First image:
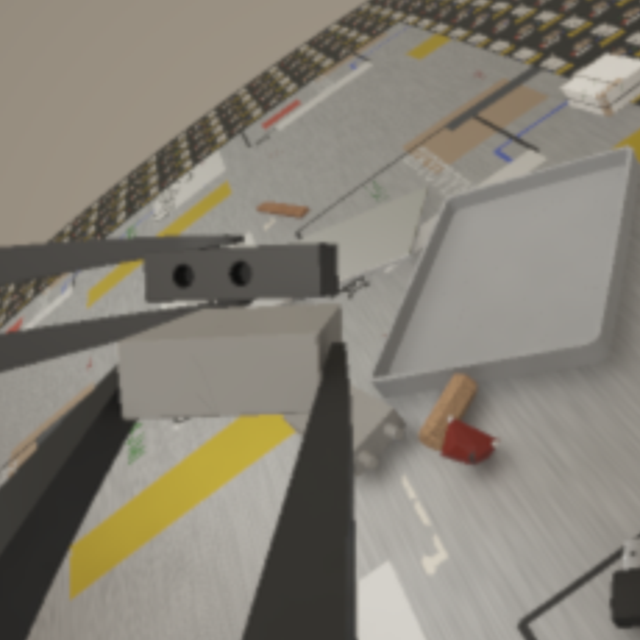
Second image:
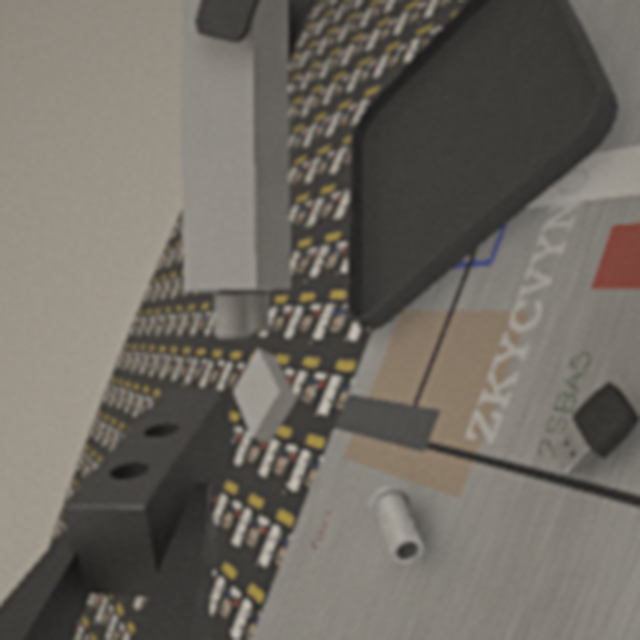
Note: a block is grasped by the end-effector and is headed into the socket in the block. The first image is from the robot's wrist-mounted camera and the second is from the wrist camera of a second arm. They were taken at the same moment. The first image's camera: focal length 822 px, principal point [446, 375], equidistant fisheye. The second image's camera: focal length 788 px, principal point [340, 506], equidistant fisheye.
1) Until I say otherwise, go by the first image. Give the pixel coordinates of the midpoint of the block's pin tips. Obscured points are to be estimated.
[277, 329]
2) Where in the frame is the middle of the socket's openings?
[211, 274]
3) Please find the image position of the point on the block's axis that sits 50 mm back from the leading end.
[240, 358]
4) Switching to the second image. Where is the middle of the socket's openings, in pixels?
[146, 449]
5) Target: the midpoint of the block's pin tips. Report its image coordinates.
[243, 334]
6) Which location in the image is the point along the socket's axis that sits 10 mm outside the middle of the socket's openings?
[137, 393]
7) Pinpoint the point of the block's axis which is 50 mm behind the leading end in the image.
[240, 71]
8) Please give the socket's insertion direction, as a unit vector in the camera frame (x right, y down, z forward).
[0.05, 0.88, 0.47]
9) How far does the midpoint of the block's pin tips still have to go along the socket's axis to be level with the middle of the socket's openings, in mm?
13.0 mm
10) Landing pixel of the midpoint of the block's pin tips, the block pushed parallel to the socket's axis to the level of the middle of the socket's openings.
[250, 400]
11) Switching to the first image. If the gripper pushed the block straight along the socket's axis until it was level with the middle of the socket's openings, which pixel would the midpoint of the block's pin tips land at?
[295, 324]
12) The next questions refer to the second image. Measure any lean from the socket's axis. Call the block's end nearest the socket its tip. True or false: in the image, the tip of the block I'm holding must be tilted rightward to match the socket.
True
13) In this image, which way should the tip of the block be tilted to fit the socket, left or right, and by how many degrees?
Right, 5 degrees
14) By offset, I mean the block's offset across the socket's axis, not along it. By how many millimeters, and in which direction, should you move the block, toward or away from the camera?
17.2 mm toward the camera
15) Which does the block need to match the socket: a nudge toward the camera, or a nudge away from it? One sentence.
It needs a nudge toward the camera.
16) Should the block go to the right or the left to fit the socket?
It should go to the left.
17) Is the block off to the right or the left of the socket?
It's off to the right.
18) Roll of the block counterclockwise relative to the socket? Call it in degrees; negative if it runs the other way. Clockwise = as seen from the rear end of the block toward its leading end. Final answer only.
0
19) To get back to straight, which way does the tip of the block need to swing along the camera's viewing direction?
Away from the camera
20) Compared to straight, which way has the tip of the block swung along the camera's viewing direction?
Toward the camera
